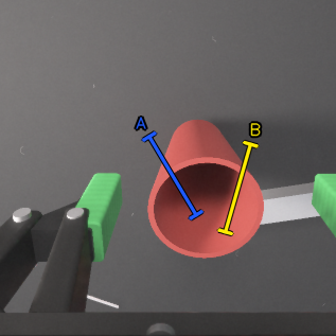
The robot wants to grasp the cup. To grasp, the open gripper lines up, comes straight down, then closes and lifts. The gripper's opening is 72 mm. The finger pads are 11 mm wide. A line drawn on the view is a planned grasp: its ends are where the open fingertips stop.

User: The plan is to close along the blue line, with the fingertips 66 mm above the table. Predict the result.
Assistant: A finger hits the cup on the way in.
